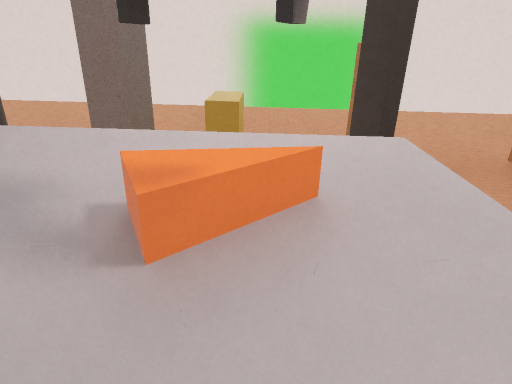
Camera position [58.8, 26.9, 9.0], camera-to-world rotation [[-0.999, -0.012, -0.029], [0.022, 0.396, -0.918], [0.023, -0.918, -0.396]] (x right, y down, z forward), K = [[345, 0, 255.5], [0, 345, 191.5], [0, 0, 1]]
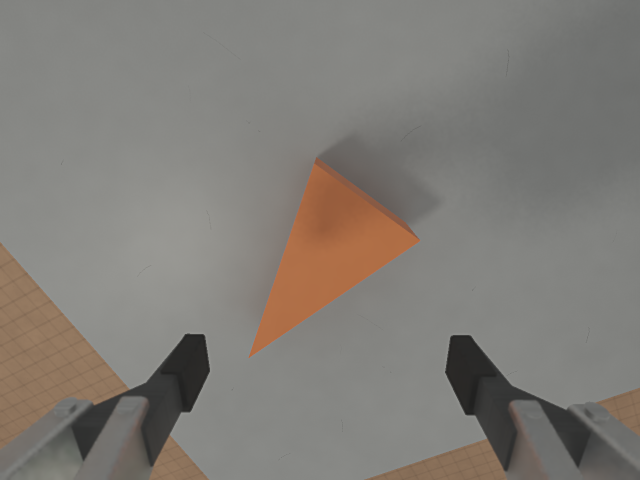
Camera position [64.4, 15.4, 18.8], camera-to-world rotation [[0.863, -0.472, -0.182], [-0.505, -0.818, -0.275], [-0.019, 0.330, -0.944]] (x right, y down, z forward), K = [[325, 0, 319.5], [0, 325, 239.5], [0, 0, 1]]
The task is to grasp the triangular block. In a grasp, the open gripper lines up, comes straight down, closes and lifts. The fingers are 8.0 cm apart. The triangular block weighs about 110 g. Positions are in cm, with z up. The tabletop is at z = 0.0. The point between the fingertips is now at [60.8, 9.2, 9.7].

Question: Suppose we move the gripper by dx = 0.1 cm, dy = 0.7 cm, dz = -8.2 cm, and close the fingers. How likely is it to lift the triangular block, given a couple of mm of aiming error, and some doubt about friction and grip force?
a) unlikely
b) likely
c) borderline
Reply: c
